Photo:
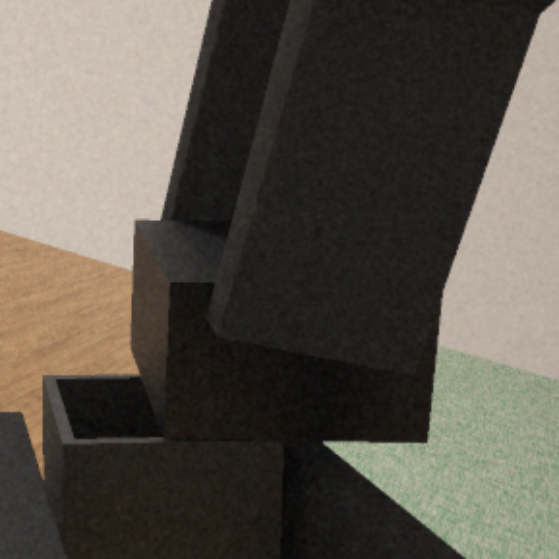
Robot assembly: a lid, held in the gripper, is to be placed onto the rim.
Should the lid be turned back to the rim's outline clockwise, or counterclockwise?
counterclockwise
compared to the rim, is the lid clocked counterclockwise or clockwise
clockwise
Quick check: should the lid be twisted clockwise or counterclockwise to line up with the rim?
counterclockwise
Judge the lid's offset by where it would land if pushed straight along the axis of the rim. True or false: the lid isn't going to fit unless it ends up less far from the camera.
True
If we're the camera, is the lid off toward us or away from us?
away from us
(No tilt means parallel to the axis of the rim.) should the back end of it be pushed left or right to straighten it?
left
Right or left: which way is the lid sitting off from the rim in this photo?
right
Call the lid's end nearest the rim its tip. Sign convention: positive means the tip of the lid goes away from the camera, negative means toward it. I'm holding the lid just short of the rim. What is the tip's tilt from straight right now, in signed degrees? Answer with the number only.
4
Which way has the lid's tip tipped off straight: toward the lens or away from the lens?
Away from the lens, by 4°.
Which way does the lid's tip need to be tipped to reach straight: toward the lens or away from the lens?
Toward the lens, by 4°.
